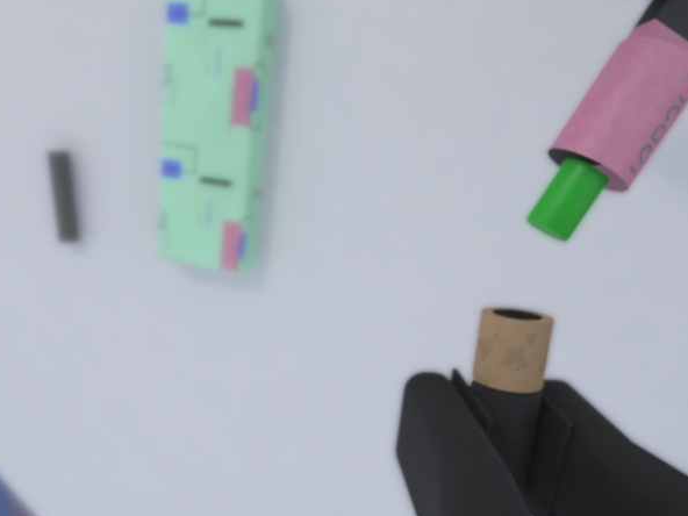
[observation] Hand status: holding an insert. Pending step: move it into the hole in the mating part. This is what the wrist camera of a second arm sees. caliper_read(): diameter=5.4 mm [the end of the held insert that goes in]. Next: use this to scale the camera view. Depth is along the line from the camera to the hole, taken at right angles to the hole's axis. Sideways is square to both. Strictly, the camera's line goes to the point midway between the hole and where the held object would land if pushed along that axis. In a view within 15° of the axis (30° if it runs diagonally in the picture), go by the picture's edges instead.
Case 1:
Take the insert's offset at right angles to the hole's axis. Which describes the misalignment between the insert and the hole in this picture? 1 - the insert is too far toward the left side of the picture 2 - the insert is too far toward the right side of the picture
2
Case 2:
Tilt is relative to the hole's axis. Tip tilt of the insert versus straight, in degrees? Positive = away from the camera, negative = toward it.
-13°
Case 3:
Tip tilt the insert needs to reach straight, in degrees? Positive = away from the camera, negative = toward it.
+13°
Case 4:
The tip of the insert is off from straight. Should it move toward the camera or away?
away
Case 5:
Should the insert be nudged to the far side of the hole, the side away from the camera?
Yes
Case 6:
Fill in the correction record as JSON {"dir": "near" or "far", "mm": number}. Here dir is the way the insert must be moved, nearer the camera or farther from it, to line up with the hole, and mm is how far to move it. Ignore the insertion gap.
{"dir": "far", "mm": 3.5}
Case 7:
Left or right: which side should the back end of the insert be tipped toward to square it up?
Left
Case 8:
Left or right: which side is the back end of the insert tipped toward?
Right
